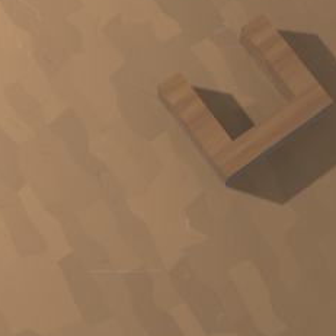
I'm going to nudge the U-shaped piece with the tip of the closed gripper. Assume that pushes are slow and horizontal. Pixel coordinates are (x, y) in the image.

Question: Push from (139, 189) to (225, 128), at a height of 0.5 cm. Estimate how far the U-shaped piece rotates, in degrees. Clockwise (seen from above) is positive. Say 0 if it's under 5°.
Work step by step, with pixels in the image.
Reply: In the image, it goes mostly right.
The center of mass is at (250, 108).
The push's line passes through the center of mass.
Pushing right, through the center of mass, slides it with almost no turn.
Answer: 0
